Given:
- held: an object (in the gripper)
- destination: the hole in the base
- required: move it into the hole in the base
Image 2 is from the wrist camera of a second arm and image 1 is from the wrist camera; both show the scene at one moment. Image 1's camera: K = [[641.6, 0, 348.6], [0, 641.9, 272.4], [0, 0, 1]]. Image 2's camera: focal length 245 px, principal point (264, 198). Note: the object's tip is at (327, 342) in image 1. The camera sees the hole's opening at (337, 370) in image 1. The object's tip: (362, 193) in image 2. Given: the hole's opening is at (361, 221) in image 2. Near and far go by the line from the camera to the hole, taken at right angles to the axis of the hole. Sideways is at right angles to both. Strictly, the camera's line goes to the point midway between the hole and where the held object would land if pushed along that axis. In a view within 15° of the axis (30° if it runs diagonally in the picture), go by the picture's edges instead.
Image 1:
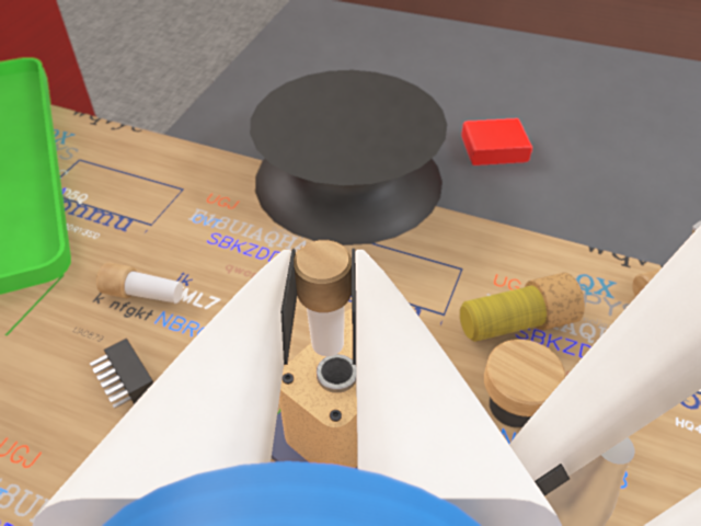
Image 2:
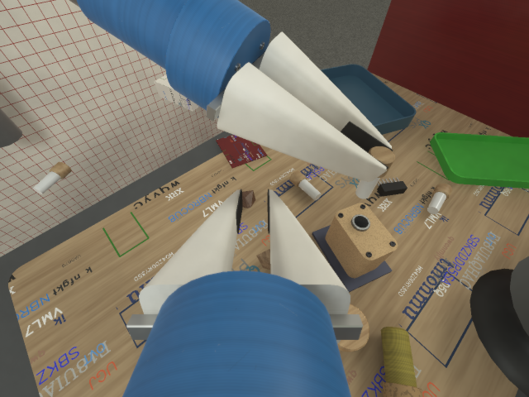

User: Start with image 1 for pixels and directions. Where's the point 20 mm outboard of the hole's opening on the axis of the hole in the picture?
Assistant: (336, 341)
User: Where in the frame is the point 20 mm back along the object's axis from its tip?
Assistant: (325, 308)
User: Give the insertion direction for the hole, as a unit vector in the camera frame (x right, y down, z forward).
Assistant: [0.00, 0.67, 0.74]
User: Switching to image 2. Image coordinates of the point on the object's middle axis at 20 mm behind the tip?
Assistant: (370, 177)
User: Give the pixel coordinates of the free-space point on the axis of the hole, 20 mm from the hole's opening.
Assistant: (368, 209)
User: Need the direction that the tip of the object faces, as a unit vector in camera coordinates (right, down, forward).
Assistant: [0.01, 0.61, 0.80]
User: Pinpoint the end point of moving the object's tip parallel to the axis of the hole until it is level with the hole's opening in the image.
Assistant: (350, 215)
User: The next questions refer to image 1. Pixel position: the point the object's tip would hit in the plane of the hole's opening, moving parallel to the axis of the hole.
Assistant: (329, 393)
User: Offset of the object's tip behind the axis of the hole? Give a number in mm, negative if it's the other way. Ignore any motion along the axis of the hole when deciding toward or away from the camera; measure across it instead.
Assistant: -10.8
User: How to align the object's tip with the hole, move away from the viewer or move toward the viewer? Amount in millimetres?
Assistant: 10.8 mm away
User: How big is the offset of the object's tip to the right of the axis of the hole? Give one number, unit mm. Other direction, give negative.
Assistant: -3.1
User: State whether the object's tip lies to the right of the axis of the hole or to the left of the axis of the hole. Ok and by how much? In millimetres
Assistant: 3.1 mm left
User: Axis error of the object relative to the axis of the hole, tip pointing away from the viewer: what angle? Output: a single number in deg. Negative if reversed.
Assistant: 2
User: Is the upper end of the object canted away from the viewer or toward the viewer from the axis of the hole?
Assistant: toward
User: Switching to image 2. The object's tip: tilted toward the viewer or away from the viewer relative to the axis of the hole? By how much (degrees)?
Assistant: 0°
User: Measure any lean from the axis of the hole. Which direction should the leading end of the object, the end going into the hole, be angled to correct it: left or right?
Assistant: left
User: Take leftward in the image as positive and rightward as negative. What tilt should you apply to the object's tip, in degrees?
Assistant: 2°
